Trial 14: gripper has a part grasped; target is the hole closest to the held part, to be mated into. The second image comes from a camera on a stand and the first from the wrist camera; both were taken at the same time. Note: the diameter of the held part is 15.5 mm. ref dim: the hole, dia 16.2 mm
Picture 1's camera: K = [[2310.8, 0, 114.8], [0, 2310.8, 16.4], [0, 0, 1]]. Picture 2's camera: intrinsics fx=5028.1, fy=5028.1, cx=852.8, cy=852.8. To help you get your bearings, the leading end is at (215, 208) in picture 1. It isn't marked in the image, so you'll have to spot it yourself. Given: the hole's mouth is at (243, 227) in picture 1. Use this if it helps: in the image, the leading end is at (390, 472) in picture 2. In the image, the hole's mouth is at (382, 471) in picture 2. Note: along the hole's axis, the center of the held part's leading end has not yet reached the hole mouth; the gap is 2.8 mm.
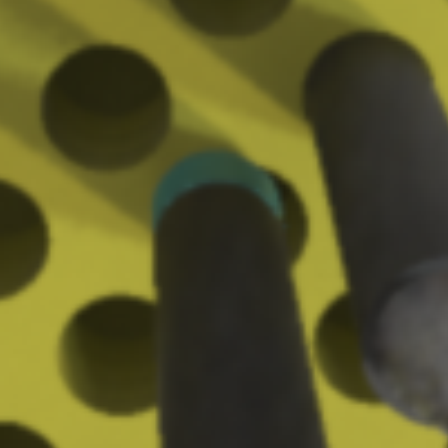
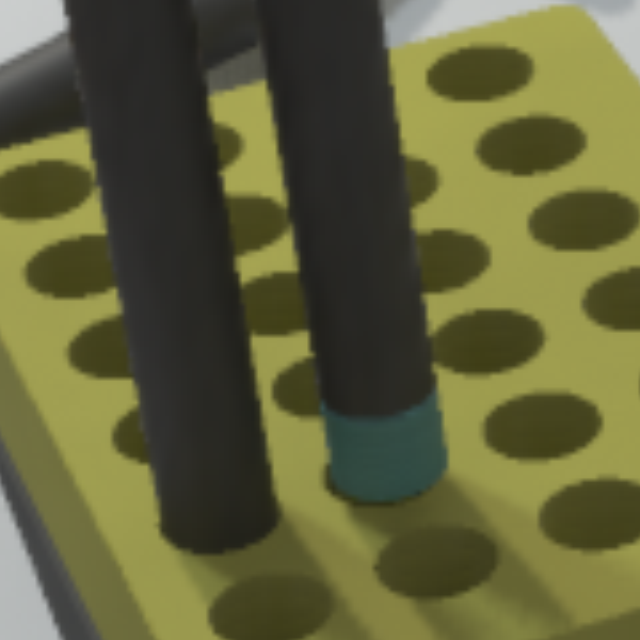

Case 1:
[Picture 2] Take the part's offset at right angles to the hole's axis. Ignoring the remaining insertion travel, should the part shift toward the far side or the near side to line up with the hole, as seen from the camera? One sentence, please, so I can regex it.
It should shift toward the far side.
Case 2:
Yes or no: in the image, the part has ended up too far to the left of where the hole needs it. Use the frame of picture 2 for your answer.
No
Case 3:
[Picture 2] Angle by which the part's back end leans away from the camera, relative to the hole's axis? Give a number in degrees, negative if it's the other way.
1
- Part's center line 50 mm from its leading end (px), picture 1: (233, 365)
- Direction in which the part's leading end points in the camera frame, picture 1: [0.01, -0.23, 0.97]
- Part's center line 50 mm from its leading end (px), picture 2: (339, 141)
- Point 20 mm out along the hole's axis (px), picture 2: (363, 345)
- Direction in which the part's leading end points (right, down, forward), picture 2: [0.07, 0.78, 0.62]
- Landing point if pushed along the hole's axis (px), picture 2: (393, 490)
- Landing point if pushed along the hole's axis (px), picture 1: (214, 202)
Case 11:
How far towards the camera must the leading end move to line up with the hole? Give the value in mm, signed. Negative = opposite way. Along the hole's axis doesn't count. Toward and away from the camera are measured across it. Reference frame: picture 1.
-3.5
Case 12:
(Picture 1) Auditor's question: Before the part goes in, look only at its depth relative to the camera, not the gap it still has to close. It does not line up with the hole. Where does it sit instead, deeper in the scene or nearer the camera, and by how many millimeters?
Nearer the camera, 3.5 mm
